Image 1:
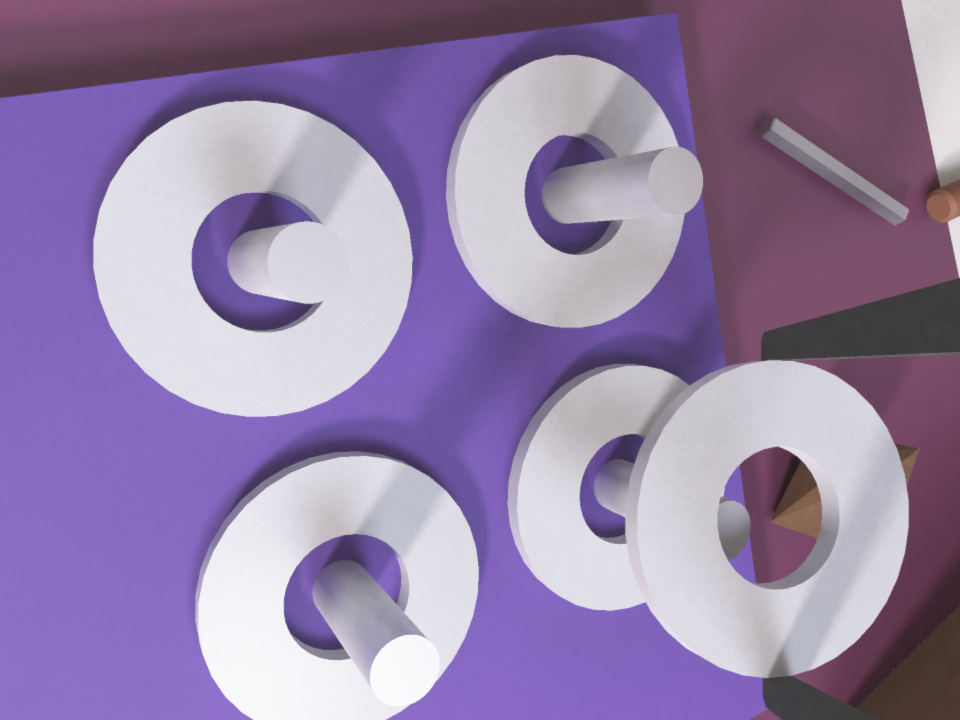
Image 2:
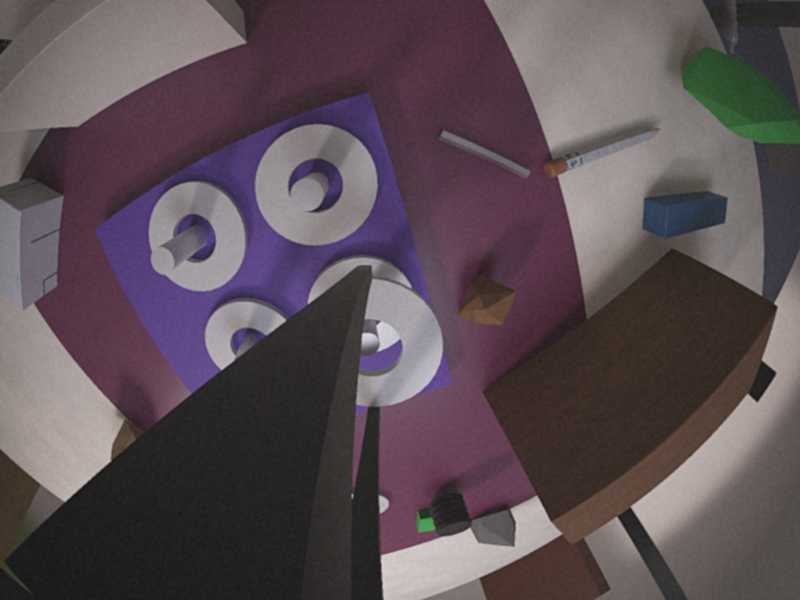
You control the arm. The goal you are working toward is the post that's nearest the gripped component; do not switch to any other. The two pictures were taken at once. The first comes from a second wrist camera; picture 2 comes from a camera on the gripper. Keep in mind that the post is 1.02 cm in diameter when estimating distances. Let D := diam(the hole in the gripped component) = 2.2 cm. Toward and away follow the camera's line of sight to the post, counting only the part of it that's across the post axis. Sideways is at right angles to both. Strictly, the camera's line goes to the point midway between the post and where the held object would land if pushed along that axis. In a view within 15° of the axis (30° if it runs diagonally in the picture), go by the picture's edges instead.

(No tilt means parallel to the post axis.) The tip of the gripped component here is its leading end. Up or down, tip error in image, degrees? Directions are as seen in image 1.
Down 4°

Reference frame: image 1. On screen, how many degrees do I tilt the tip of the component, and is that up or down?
4°, up

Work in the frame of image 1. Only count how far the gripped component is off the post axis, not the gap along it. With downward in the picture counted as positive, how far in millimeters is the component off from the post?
-4.8 mm

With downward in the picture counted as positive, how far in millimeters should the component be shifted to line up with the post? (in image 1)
+4.8 mm

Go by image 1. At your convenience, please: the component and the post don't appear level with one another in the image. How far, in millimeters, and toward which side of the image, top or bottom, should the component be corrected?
Toward the bottom, 4.8 mm

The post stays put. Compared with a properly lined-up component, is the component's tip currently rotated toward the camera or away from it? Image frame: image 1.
The tip is rotated 11° away from the camera.

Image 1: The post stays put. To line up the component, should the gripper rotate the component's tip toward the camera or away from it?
Rotate the tip 11° toward the camera.
